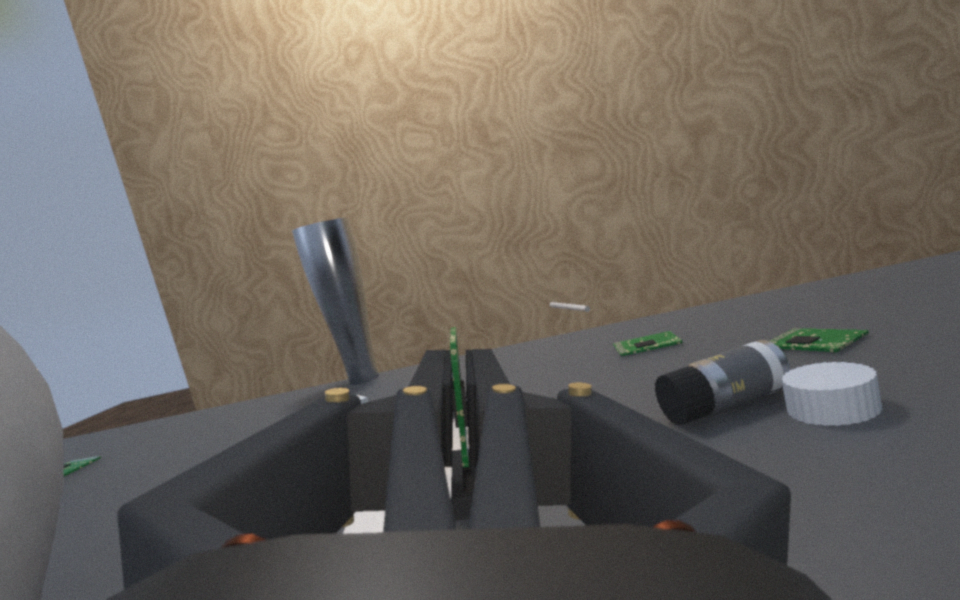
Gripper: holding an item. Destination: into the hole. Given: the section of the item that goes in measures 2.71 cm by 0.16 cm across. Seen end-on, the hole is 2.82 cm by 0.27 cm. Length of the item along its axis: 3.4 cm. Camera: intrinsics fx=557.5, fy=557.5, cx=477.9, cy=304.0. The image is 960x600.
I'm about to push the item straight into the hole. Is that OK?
Yes. It's lined up and straight, so slide it straight in.

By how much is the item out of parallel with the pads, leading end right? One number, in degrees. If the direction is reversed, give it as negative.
+5

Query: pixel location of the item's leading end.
x=465, y=448

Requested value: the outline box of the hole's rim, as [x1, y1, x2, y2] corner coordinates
[462, 451, 472, 492]

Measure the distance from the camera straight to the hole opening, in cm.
17.2 cm

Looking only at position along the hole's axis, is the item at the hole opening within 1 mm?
no

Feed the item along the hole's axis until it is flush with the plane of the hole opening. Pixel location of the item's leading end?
x=467, y=470
